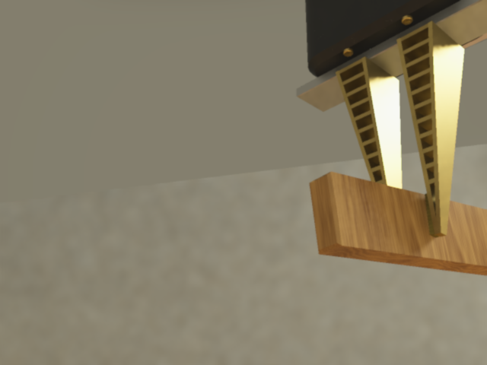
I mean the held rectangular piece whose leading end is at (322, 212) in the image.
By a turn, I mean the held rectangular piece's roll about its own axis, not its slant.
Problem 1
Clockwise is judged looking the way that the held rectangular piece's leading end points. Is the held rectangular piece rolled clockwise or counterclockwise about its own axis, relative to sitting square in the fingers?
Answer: Clockwise
